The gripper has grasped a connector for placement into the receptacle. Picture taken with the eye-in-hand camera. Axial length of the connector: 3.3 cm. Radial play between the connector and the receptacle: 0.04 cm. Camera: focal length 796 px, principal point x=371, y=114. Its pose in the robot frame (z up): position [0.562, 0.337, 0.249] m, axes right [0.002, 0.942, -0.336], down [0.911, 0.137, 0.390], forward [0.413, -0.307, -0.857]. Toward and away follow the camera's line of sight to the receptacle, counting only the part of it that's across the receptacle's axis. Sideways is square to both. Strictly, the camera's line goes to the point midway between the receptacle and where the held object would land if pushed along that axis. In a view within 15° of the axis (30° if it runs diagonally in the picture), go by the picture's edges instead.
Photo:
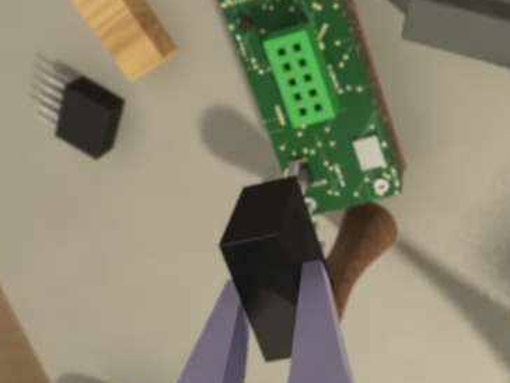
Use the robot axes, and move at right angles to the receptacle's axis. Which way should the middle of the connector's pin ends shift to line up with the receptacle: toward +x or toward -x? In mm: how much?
4.2 mm -x

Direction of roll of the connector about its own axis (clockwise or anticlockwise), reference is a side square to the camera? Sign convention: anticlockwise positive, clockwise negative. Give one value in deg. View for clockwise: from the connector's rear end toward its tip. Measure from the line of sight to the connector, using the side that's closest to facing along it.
31

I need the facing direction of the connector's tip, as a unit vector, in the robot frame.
[0.02, -0.28, -0.96]

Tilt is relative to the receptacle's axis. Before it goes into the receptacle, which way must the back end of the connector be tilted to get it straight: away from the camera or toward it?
The back end must be tilted 4° toward the camera.

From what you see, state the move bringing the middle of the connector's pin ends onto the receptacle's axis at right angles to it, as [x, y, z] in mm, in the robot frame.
[-4.2, -11.8, 2.9]

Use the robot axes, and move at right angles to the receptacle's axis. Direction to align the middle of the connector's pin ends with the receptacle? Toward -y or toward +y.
-y

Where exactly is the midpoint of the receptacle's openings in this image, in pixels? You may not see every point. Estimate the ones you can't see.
x=299, y=80

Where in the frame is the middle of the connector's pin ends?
x=297, y=207

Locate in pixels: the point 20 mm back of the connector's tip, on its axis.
x=283, y=259

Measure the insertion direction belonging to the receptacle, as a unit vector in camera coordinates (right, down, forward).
[0.07, -0.33, 0.94]

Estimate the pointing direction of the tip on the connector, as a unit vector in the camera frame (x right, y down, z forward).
[0.06, -0.40, 0.92]

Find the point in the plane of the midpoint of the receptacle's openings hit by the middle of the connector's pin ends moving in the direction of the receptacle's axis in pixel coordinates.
x=338, y=93

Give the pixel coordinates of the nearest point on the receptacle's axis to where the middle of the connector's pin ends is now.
x=241, y=188
